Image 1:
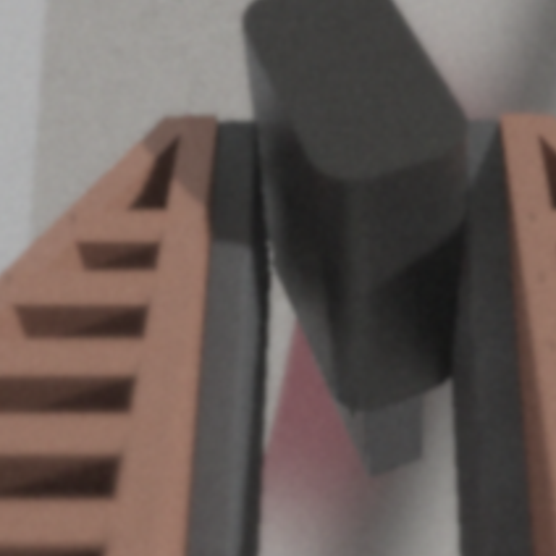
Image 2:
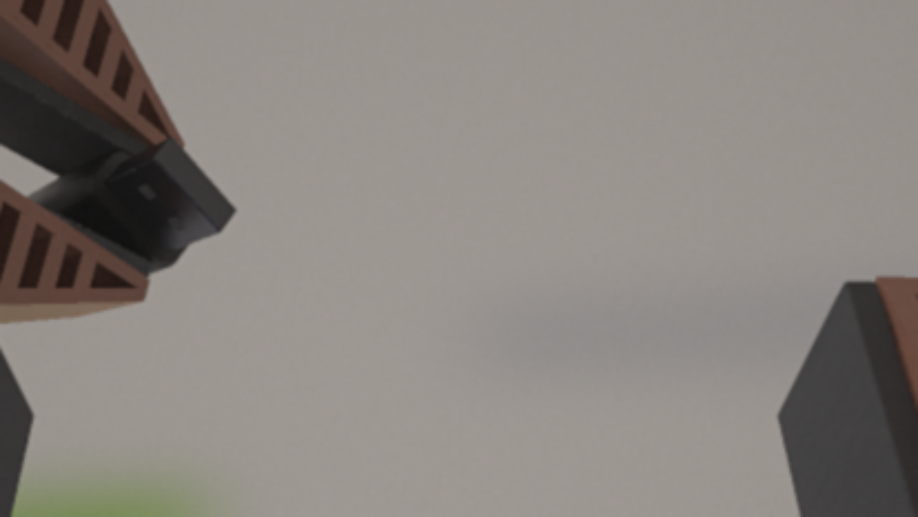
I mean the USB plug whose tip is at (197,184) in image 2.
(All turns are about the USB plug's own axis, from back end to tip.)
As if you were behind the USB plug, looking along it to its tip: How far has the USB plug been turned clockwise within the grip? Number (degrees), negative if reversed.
-22
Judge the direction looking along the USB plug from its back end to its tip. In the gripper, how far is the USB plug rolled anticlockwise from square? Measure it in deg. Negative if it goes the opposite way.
+22
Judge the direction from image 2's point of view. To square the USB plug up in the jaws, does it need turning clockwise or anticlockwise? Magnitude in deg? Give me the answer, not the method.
Anticlockwise, 22 degrees
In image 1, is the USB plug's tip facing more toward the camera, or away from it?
Away
